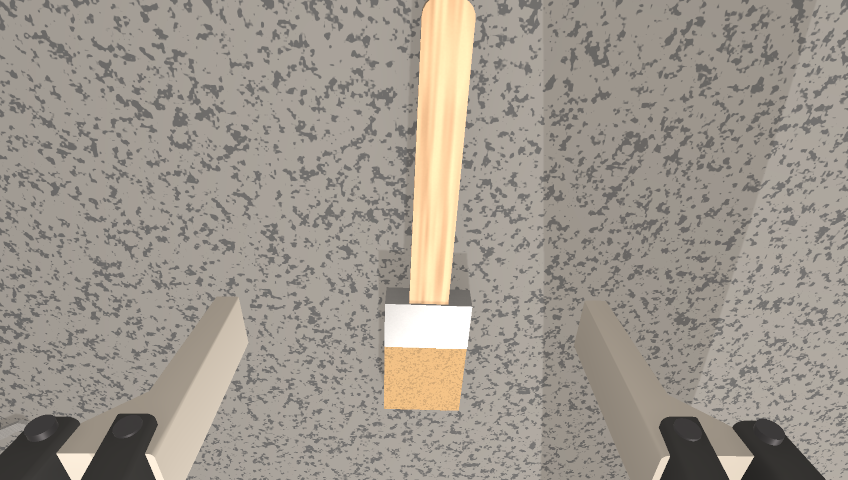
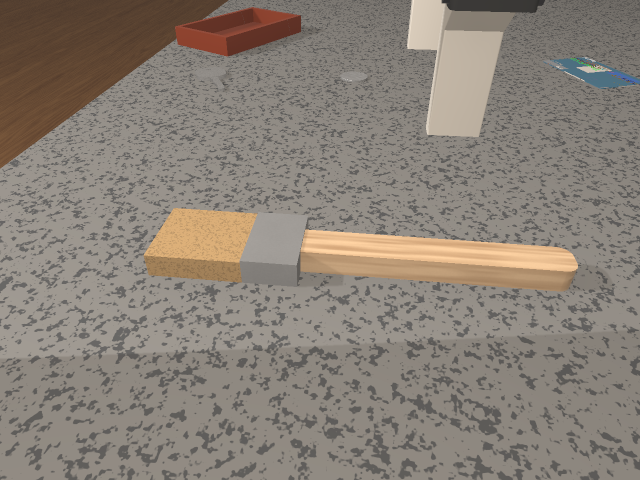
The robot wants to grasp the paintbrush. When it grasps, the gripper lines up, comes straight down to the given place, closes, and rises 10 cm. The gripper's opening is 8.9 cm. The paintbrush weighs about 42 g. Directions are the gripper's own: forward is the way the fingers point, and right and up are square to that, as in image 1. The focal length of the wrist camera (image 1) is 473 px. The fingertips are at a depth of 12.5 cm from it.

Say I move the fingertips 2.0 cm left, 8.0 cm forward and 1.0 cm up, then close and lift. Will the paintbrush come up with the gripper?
Yes.
